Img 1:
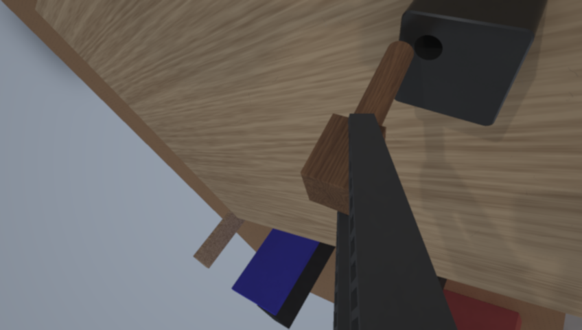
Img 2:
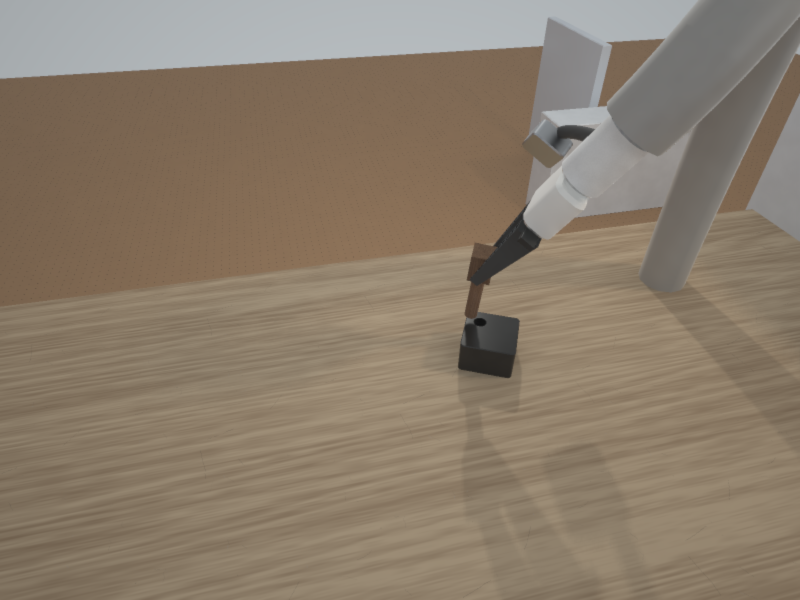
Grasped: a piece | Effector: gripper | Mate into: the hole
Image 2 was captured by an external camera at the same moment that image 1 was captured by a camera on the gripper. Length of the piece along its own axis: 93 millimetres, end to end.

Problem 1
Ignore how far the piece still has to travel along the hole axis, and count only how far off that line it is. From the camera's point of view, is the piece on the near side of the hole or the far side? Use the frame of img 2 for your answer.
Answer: The far side.
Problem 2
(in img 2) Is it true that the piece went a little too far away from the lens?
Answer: Yes
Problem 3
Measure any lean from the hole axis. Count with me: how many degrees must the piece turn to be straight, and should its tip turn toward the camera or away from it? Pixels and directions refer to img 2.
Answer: 5 degrees, toward the camera.
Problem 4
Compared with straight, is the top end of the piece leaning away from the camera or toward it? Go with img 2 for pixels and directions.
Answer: Toward
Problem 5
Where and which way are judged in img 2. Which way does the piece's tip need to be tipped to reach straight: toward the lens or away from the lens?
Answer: Toward the lens, by 5°.
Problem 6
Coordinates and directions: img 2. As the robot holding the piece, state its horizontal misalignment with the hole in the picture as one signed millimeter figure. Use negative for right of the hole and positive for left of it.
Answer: +12 mm
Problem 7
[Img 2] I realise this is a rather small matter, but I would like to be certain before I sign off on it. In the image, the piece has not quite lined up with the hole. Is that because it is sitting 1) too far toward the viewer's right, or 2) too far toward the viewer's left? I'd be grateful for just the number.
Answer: 2
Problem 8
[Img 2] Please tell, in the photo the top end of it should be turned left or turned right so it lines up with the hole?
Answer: left
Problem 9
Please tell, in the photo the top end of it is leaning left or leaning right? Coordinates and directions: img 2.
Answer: right
